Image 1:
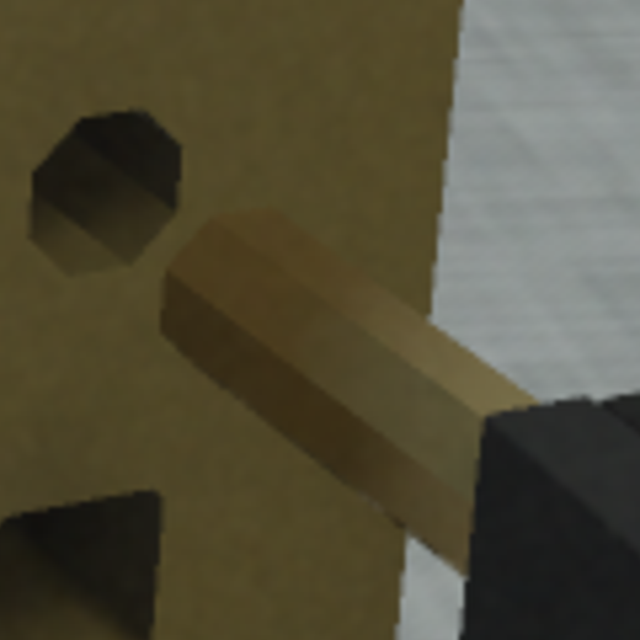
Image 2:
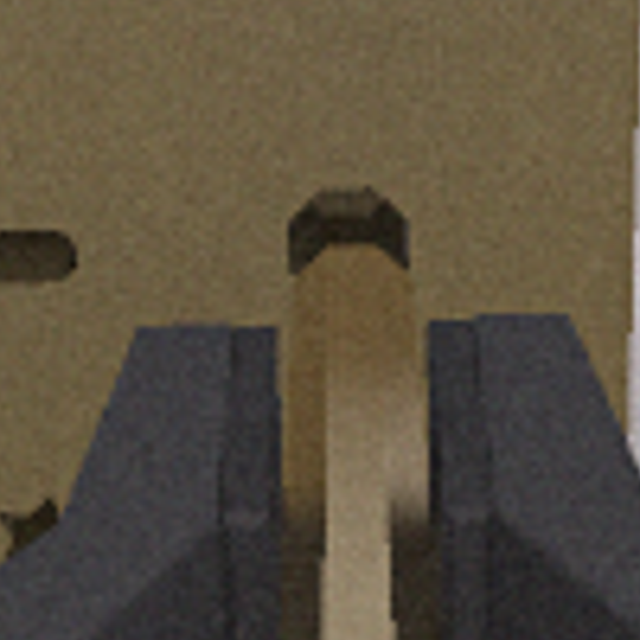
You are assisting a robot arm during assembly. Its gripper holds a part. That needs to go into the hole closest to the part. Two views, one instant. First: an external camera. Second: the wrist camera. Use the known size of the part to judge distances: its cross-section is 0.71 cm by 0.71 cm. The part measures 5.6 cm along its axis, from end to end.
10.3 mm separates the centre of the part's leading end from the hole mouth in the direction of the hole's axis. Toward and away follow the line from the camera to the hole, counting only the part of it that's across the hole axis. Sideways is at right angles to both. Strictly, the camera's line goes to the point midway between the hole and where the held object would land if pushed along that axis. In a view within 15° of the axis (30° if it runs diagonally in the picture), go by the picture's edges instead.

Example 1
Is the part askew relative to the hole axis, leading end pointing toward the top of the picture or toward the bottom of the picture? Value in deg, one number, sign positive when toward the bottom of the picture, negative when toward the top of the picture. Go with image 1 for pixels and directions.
0

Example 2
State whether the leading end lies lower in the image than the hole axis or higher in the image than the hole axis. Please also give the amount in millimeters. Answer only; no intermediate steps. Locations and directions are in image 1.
higher, 0.1 mm

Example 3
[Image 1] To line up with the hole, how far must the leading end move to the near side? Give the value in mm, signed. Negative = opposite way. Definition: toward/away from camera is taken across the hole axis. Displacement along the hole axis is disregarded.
0.2

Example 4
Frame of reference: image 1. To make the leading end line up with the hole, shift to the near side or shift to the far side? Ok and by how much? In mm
near side, 0.2 mm
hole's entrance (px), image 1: (105, 192)
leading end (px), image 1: (234, 287)
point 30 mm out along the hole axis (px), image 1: (491, 488)
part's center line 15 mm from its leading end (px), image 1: (430, 436)
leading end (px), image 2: (352, 303)
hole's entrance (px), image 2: (347, 246)
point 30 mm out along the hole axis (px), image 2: (351, 430)
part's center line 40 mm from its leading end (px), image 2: (357, 591)
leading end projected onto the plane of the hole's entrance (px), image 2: (351, 247)
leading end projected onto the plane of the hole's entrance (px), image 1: (109, 192)
